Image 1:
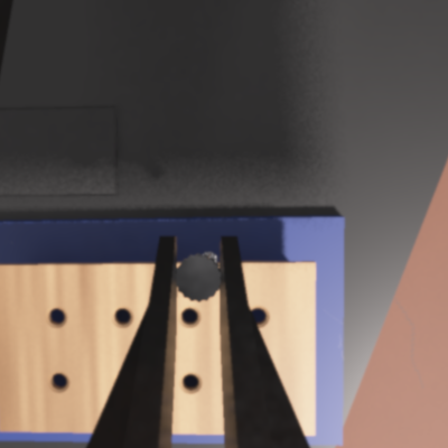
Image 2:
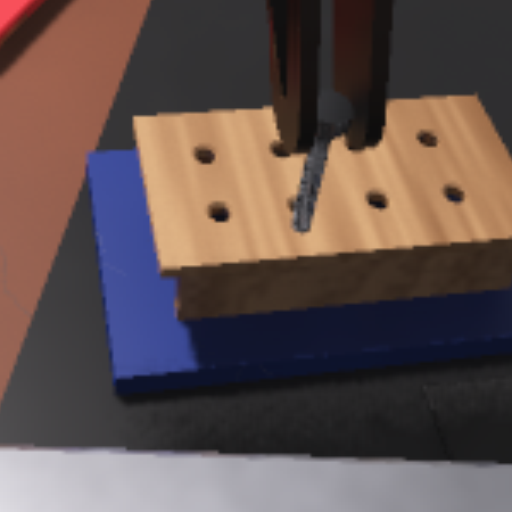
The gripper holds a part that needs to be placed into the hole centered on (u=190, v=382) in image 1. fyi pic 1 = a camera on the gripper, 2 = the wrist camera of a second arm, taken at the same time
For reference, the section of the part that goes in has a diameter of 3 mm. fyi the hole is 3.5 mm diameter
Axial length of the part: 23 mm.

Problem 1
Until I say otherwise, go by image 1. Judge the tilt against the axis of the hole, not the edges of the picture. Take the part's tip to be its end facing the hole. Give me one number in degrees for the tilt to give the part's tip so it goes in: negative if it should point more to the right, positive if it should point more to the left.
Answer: +3°

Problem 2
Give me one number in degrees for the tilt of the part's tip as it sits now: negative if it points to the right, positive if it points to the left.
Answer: -3°

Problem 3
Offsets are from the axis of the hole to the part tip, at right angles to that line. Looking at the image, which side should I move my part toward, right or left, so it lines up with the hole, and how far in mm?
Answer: Left, 3.4 mm

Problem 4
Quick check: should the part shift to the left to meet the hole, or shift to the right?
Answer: It should shift to the left.

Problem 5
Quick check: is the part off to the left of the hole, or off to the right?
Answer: It's off to the right.

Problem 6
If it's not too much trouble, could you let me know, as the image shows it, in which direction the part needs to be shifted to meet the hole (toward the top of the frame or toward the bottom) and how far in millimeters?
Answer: Toward the bottom of the frame, 25.4 mm

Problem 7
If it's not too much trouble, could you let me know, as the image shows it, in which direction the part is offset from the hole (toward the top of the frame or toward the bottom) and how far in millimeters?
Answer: Toward the top of the frame, 25.4 mm
